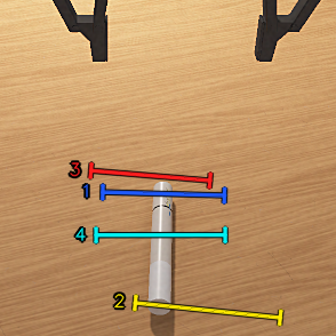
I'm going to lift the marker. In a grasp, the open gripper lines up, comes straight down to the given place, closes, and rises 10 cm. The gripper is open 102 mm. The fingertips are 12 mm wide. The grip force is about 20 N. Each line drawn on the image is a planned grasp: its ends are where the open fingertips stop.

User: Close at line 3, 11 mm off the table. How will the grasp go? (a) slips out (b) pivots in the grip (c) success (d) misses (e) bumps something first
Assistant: d
